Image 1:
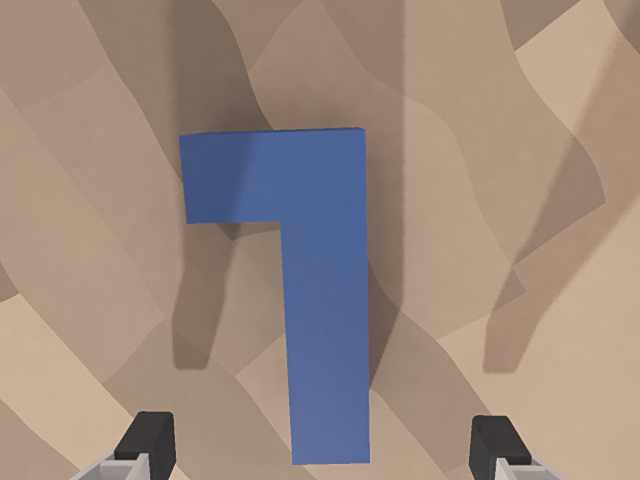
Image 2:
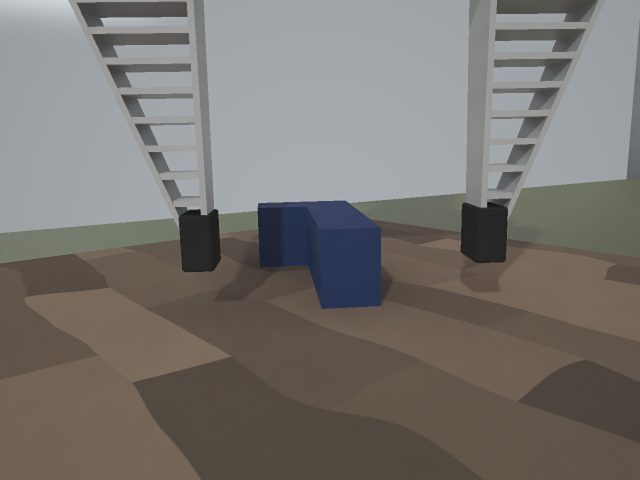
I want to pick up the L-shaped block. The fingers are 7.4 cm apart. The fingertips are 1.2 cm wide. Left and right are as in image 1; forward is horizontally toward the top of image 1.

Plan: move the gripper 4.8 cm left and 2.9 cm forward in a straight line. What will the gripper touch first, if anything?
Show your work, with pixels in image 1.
Path of the gripper's tip: [322, 439] to [122, 329]
Height above the table: 1.4 cm to 1.4 cm
After 3.1 cm, a finger hits the L-shaped block at [368, 427].
Answer: The L-shaped block
